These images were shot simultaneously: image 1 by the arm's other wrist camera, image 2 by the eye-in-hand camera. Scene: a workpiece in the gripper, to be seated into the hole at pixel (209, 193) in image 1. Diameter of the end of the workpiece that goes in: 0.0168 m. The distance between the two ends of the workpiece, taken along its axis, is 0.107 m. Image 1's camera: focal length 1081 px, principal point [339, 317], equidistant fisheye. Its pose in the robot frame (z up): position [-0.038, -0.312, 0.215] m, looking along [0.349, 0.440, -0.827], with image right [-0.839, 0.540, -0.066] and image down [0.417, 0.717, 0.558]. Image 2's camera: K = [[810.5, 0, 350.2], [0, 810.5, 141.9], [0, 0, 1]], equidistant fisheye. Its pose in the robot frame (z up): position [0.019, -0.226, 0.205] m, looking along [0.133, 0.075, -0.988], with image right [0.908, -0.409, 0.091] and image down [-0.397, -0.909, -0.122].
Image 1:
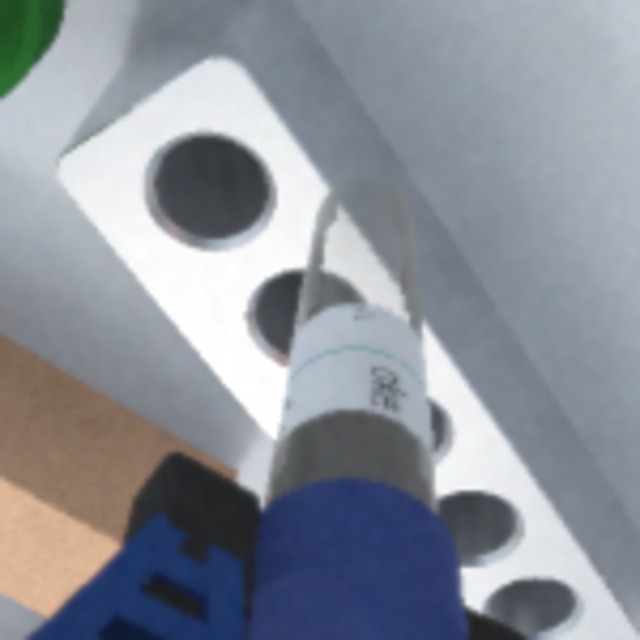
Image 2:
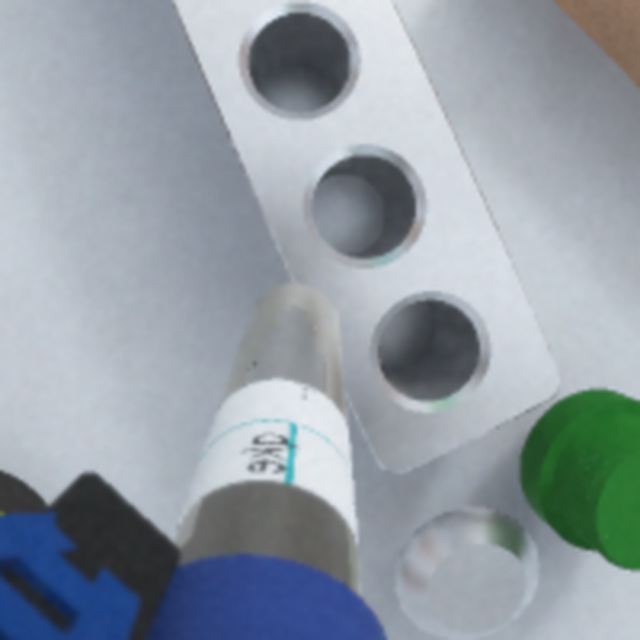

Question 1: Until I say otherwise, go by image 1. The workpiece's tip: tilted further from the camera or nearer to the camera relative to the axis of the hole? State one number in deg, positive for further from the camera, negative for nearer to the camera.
10.3

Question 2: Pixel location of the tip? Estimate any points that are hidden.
[363, 225]

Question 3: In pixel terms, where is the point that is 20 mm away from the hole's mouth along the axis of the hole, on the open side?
[187, 251]

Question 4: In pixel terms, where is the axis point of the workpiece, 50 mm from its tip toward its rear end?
[358, 355]

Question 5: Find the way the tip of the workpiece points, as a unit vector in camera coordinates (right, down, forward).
[0.04, -0.40, 0.91]

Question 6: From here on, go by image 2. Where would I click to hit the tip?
[294, 326]

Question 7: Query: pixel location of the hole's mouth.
[431, 352]

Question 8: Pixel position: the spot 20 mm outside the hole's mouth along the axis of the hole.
[453, 367]

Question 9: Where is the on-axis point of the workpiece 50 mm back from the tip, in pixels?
[280, 434]

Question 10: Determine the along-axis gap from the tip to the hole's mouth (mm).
6 mm

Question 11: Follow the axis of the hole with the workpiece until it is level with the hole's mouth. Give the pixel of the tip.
[293, 323]

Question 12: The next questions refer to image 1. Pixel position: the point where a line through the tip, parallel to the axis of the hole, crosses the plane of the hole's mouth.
[365, 208]
